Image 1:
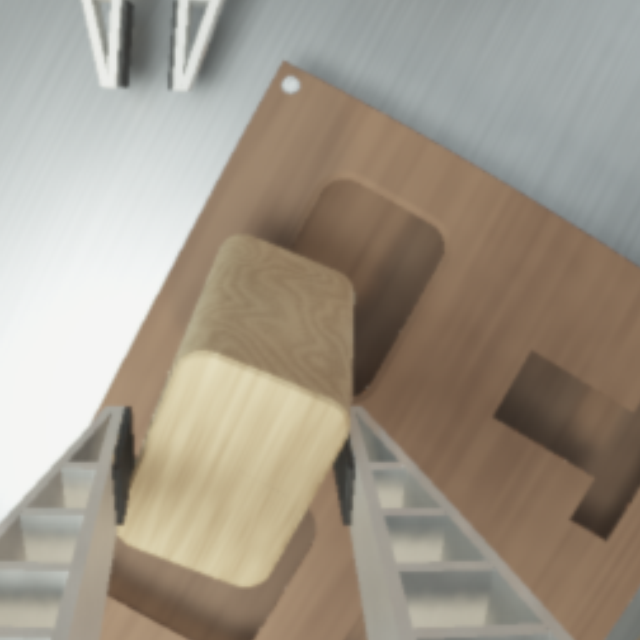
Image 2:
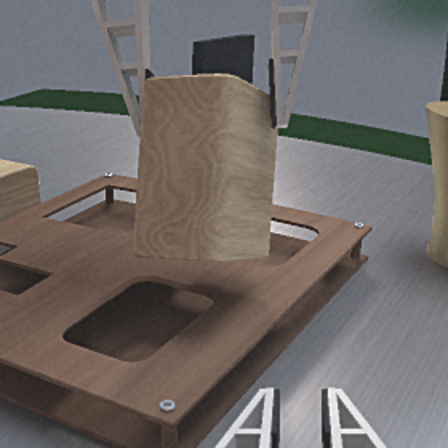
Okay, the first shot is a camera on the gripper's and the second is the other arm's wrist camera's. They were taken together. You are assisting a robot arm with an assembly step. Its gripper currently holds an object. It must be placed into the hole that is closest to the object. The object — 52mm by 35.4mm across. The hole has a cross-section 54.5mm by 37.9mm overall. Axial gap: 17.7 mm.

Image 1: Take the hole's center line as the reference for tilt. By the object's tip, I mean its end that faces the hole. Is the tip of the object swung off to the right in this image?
Yes.

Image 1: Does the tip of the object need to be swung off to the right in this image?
No.

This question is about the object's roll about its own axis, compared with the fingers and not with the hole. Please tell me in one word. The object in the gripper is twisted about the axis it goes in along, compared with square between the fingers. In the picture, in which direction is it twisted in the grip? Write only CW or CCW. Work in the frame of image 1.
CW

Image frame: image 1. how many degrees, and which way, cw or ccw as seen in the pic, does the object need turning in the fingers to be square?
21° ccw

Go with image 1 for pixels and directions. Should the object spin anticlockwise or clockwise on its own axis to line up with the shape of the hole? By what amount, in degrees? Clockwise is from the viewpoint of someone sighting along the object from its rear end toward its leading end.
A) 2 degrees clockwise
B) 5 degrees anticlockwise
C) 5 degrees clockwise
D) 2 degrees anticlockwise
C

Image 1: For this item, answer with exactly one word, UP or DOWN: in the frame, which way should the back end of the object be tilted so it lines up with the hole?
UP

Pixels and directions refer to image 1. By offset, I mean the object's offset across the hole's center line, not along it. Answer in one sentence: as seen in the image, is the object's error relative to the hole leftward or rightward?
Its error is leftward.

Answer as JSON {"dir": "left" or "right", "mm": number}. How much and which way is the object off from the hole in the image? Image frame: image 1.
{"dir": "left", "mm": 23}

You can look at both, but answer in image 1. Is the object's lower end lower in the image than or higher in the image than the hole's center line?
Lower

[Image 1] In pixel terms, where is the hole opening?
[347, 288]

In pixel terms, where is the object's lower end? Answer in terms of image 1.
[257, 338]

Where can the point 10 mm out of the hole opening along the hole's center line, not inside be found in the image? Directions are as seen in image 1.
[348, 290]

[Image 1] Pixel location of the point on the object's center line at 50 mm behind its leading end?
[233, 444]

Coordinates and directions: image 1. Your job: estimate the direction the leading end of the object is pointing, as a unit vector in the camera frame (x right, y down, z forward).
[0.12, -0.53, 0.84]

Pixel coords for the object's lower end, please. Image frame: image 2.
[204, 257]

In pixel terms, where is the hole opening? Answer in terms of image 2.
[139, 314]

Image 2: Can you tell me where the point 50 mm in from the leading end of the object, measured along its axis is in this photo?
[213, 124]

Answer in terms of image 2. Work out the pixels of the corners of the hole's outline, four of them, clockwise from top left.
[53, 335], [141, 274], [220, 296], [138, 364]

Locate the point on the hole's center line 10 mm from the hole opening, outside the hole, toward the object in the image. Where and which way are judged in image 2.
[138, 290]

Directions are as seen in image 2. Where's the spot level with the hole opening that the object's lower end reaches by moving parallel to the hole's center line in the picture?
[204, 298]

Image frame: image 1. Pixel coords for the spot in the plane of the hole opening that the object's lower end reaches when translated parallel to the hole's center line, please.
[261, 332]
